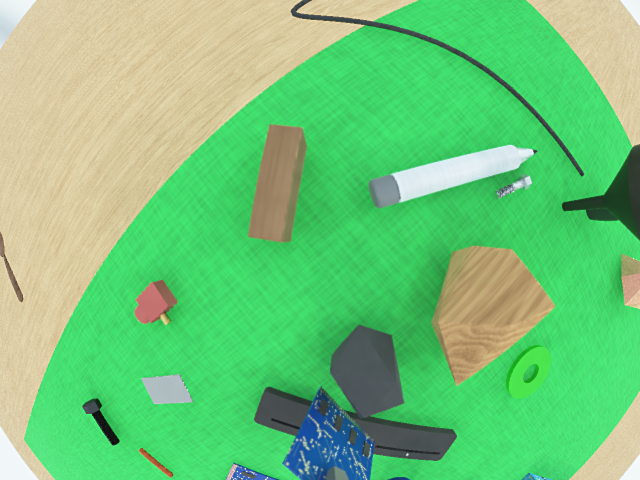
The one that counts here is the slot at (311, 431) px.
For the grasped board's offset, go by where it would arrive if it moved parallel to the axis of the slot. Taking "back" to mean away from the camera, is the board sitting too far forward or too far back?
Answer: too far forward
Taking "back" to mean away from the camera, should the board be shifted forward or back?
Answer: back
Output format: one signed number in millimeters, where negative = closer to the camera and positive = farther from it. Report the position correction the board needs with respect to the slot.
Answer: 19.0
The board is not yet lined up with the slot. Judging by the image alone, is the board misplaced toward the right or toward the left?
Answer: Toward the right
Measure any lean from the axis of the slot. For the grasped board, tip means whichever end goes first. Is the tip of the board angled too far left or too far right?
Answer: Too far right
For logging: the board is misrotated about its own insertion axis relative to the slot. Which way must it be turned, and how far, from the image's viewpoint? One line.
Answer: counterclockwise 30.3 degrees
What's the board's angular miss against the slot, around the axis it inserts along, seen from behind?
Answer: 30.3 degrees clockwise
